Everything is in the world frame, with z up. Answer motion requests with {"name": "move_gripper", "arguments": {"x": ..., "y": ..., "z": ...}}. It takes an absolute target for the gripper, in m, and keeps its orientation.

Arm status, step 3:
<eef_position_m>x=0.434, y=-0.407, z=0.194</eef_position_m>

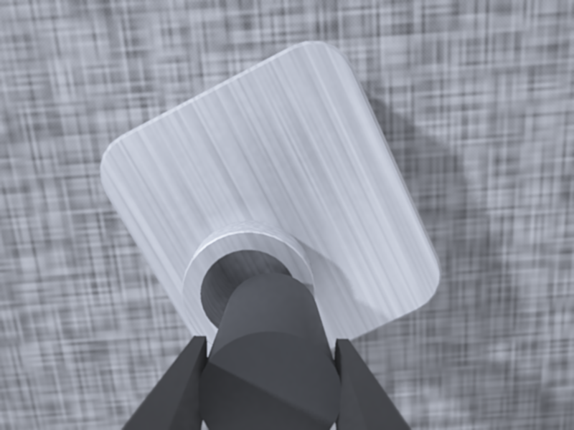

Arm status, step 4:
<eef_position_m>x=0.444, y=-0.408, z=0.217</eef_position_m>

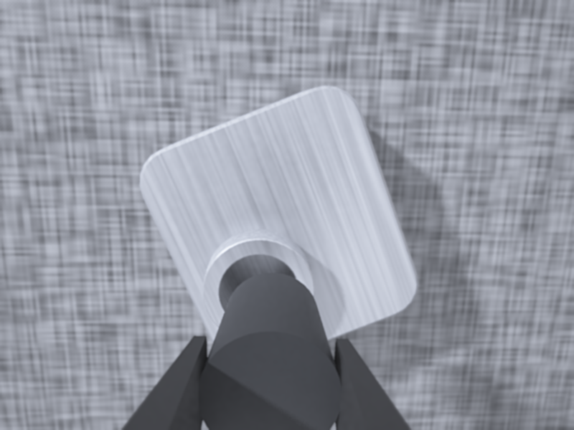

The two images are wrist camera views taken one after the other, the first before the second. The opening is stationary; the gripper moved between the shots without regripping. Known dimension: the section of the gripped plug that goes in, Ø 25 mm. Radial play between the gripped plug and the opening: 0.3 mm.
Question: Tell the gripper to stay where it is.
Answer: {"name": "move_gripper", "arguments": {"x": 0.444, "y": -0.408, "z": 0.217}}

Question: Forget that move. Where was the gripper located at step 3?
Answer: x=0.434, y=-0.407, z=0.194
